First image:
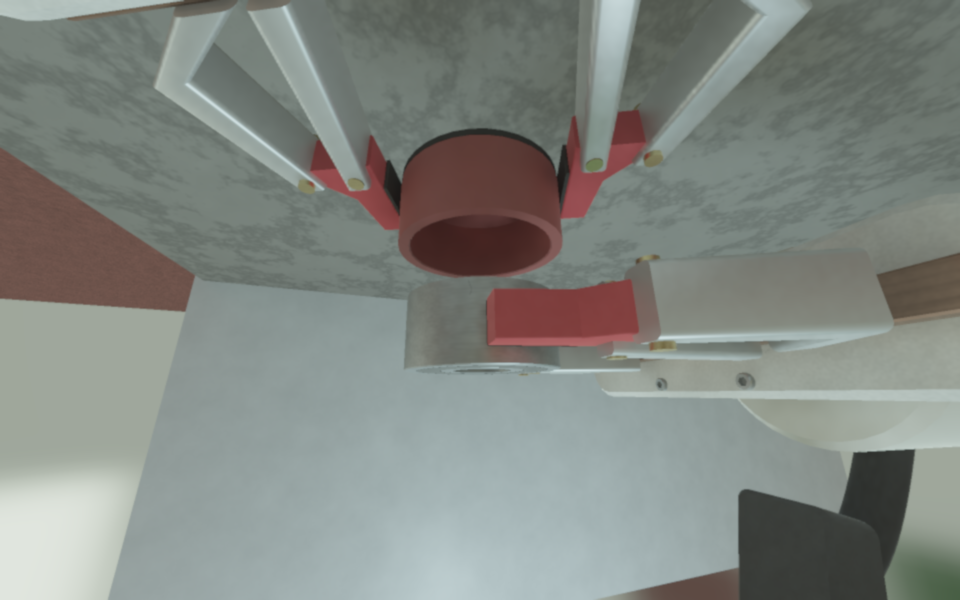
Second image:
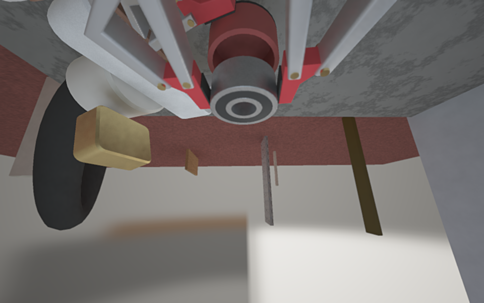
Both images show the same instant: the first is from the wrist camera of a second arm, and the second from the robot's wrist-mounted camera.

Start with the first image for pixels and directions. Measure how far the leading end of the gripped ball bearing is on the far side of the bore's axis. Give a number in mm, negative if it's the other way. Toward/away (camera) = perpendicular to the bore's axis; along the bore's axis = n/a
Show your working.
The first image: leading end at (481, 301), bore at (480, 252)
The second image: leading end at (243, 83), bore at (243, 64)
Let g be the gap along the axis, d the offset away from the first image's camera, and s the offset to the right in the first image
s ≈ 0.0 mm
In the first image it looks 15.8 mm out along the axis: 0.91 g + 0.42 d = 15.8
In the second image it looks 0.0 mm across the axis (right is positive): 0.96 d - 0.27 s = 0.0
Solving: g = 17.4 mm, d = 0.0 mm
Final answer: 0.0
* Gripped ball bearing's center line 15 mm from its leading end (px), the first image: (481, 348)
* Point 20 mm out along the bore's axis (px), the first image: (481, 309)
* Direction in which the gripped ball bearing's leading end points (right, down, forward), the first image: [-0.01, -0.96, 0.28]
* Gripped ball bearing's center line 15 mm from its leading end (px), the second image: (243, 100)
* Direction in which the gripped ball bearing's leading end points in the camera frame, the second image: [-0.01, -0.95, 0.30]
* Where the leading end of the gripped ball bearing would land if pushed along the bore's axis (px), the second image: (243, 64)
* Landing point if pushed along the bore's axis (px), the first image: (480, 252)
